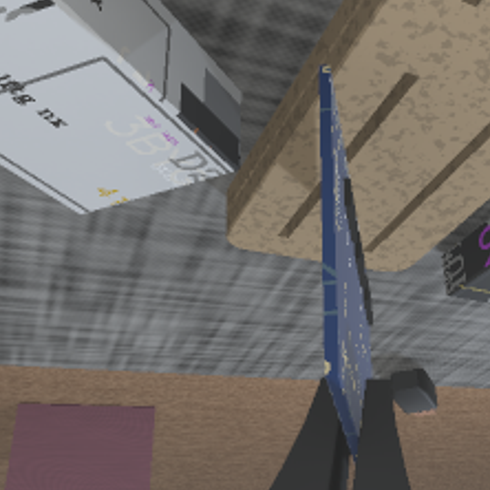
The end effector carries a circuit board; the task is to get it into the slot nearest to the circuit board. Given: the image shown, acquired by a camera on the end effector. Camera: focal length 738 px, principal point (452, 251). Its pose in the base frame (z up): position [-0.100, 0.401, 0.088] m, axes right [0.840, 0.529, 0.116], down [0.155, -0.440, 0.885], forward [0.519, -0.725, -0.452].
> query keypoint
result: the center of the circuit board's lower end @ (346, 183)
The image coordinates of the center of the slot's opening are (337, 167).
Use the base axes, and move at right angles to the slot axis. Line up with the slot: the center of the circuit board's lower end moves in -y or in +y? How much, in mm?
-y, 2.9 mm

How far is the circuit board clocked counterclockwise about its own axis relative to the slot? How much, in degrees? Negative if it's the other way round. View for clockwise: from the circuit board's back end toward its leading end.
31

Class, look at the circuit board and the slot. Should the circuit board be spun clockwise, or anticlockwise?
clockwise

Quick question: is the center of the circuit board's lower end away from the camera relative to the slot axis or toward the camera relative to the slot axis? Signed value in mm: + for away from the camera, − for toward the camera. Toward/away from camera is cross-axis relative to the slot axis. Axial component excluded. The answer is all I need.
-2.6

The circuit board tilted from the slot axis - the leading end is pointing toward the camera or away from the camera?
Away

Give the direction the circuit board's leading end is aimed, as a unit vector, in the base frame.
[0.07, -0.10, -0.99]

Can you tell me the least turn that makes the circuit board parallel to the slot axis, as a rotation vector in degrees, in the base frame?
[6, 4, 0]
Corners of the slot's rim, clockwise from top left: (405, 72), (419, 76), (288, 238), (277, 236)
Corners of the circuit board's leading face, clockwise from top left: (319, 68), (330, 67), (365, 265), (357, 266)
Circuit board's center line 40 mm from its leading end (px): (355, 393)
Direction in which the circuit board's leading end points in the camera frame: [-0.11, -0.82, 0.56]
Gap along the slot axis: 5.2 mm
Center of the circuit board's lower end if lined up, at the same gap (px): (339, 191)
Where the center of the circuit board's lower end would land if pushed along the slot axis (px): (345, 159)
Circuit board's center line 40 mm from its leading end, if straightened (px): (359, 404)
